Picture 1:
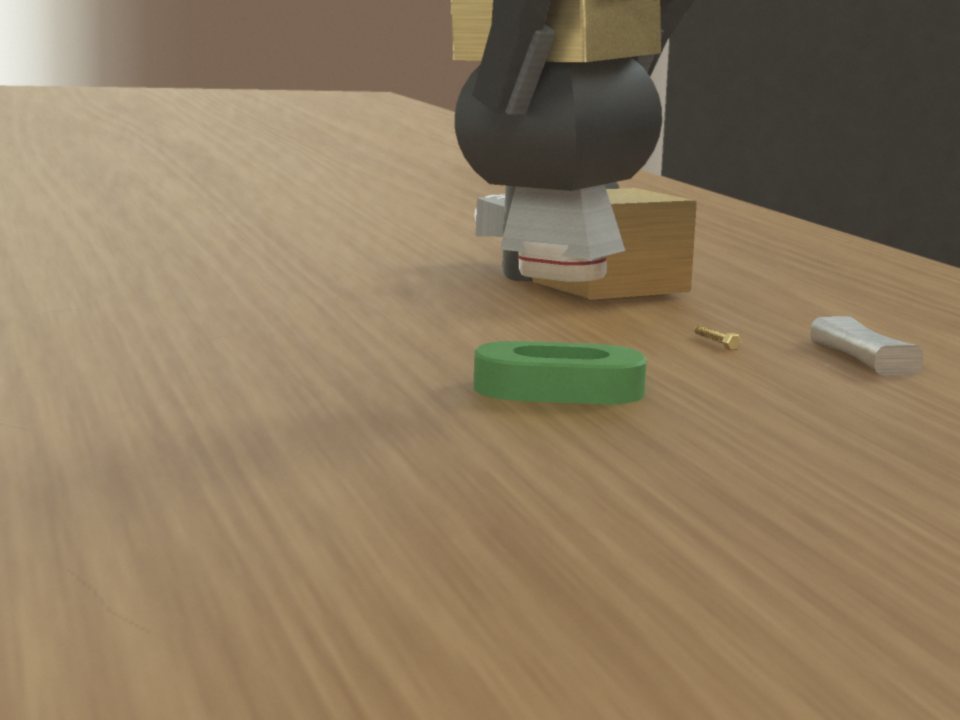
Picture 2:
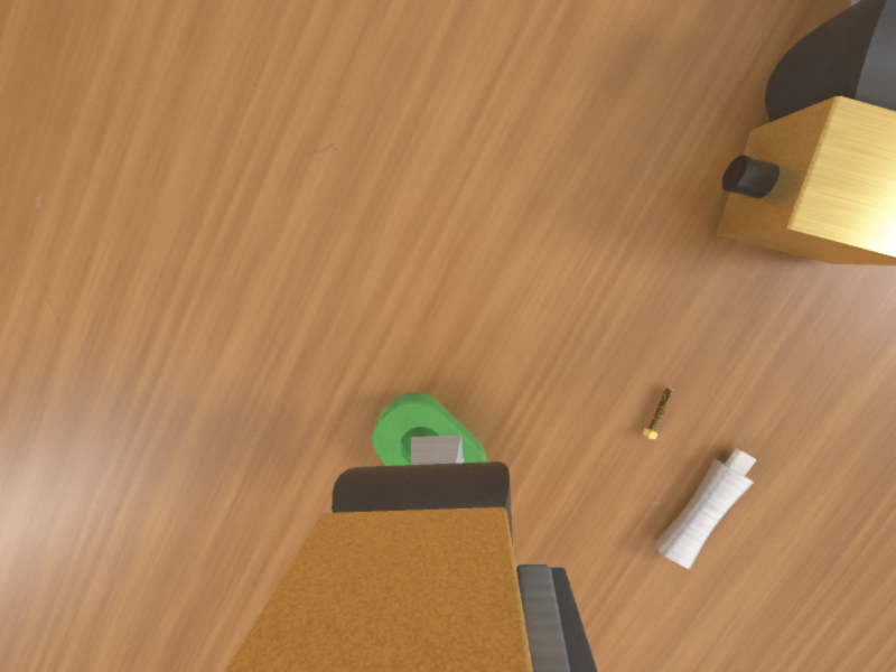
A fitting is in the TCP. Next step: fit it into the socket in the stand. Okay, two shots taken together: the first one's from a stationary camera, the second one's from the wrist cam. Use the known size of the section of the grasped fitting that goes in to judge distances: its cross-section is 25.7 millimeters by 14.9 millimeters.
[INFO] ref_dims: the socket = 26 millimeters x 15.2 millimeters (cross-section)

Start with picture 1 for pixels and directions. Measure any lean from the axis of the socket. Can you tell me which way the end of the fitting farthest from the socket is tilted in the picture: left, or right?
Left

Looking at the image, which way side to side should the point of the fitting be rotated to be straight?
Left

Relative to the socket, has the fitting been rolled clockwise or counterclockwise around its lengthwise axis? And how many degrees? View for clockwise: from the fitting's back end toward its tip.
Clockwise, 41 degrees
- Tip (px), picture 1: (562, 274)
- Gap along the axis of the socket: 20.2 mm
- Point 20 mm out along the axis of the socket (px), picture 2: (430, 486)

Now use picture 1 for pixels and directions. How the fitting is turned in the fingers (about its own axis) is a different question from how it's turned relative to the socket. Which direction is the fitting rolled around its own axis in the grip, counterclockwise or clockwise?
Counterclockwise
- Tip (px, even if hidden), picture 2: (440, 475)
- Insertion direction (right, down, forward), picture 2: [-0.02, -0.19, 0.98]
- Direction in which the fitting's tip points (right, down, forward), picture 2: [0.05, -0.14, 0.99]
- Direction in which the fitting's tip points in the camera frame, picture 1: [0.04, 0.97, 0.23]
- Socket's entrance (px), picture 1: (561, 352)
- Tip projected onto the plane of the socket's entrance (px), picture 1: (559, 348)

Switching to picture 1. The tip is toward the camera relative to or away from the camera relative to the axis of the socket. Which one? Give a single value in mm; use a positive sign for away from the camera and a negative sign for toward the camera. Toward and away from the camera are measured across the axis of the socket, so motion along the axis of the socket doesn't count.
4.8

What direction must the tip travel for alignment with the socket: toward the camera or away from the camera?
Toward
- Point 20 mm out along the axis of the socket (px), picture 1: (564, 278)
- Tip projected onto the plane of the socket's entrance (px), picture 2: (440, 447)
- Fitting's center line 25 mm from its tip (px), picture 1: (560, 181)

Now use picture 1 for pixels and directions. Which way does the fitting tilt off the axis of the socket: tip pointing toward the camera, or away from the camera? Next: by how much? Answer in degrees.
Away, 1 degree
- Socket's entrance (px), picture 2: (432, 456)
